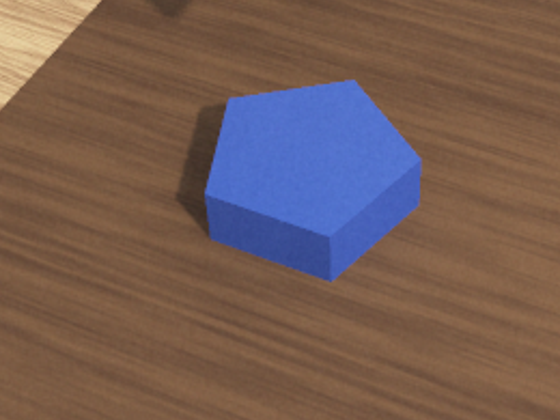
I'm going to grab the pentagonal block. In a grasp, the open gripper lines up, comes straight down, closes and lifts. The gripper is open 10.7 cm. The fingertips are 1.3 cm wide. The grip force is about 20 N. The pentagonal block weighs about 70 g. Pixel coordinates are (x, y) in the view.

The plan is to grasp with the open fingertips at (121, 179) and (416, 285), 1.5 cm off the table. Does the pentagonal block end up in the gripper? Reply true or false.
true
